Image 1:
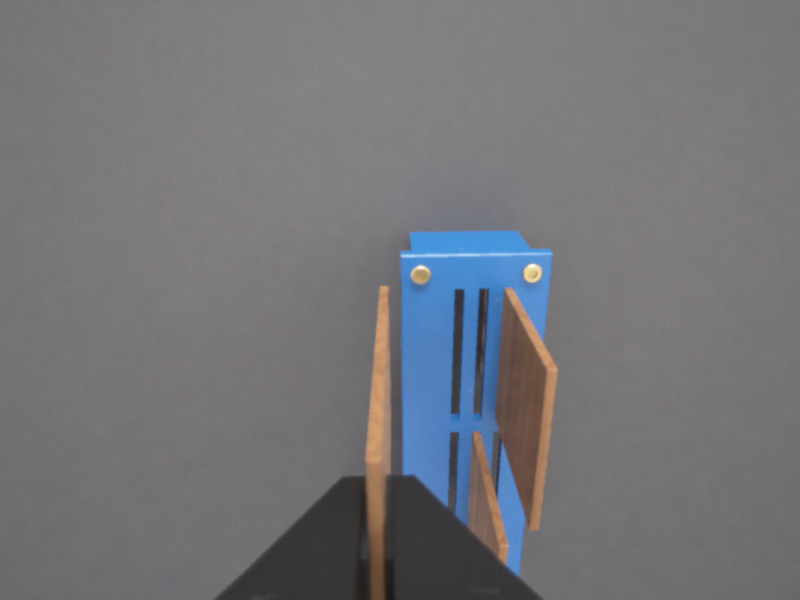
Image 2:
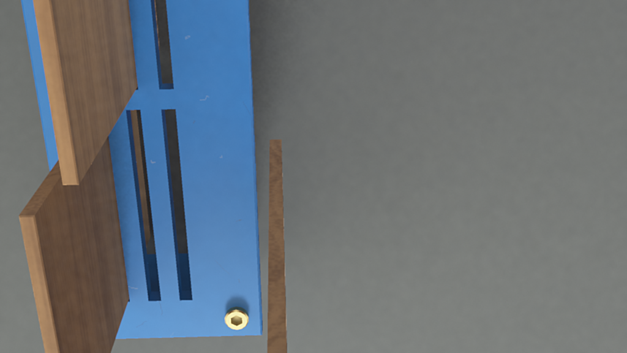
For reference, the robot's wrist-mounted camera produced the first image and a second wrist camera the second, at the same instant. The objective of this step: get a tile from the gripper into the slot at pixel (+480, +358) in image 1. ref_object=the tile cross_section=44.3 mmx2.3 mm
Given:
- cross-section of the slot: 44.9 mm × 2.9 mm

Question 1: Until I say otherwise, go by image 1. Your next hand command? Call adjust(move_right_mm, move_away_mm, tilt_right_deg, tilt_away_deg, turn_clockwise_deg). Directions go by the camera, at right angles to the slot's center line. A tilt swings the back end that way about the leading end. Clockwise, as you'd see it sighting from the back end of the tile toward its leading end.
adjust(27.2, 8.0, 0, 2, 0)
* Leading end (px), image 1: (385, 359)
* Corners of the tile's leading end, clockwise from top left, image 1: (380, 285), (388, 285), (391, 425), (383, 425)
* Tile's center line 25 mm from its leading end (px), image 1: (384, 406)
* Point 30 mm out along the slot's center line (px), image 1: (499, 417)
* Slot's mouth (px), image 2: (144, 211)
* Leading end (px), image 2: (278, 238)
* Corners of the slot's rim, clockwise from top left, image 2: (125, 110), (140, 109), (161, 300), (148, 301)
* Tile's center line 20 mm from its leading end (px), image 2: (279, 294)
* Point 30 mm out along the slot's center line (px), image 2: (114, 289)
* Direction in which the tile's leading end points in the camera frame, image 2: [-0.04, -0.45, 0.89]
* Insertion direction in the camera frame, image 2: [-0.03, -0.41, 0.91]
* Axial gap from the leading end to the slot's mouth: 6.1 mm
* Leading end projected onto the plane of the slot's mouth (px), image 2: (278, 224)
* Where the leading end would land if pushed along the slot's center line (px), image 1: (385, 348)
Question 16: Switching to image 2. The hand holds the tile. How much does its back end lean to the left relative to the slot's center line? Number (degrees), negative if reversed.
-1
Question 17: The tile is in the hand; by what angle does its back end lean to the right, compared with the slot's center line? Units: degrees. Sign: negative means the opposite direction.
1
